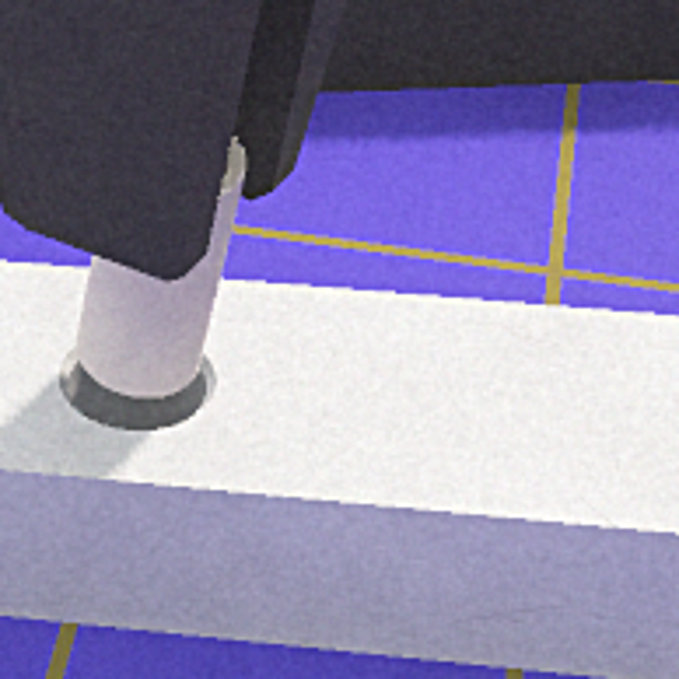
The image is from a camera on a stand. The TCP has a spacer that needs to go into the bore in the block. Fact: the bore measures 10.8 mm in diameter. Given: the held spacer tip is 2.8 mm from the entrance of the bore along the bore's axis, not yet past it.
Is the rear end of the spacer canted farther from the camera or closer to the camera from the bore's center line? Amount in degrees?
Closer, 7 degrees

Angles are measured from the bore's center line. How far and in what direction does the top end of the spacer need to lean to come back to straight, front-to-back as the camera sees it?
7° away from the camera

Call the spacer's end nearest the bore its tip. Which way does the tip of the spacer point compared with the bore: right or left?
Left

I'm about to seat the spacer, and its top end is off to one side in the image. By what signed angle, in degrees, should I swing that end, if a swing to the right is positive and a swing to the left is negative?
-8°
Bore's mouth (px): (137, 378)
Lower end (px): (138, 350)
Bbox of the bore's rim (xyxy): [67, 334, 206, 424]
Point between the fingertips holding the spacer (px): (149, 206)
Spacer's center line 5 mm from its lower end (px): (147, 305)
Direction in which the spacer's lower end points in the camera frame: [-0.09, 0.78, 0.62]
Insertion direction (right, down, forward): [0.04, 0.85, 0.52]
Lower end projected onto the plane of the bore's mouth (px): (137, 378)
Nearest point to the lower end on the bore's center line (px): (137, 350)
